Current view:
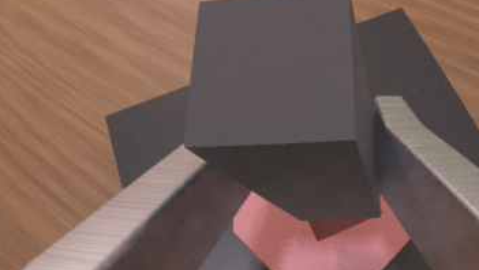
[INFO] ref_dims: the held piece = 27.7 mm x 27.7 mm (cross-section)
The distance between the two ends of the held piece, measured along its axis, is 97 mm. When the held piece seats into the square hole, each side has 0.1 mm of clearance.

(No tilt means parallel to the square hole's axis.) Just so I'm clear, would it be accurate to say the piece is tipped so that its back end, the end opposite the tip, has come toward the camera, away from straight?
Yes
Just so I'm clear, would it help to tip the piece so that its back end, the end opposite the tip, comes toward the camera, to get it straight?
No
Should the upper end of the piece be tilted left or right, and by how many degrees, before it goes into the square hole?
Right, 9 degrees
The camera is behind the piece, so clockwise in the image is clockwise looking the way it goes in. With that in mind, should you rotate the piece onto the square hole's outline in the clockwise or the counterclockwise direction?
Rotate it in the counterclockwise direction.
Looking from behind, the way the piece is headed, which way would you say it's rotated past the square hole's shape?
Clockwise.
